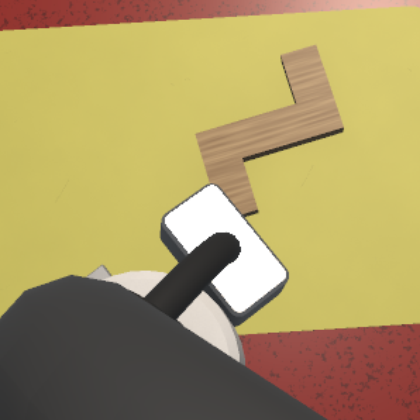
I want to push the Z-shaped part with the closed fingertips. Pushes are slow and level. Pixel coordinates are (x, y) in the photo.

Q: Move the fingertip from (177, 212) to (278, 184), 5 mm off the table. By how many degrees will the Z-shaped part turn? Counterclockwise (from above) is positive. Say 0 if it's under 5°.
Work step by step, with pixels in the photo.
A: In the photo, it goes mostly right.
The center of mass is at (269, 133).
The push's line passes below the center of mass.
Pushing right, below the center of mass, turns it counterclockwise.
Answer: 25
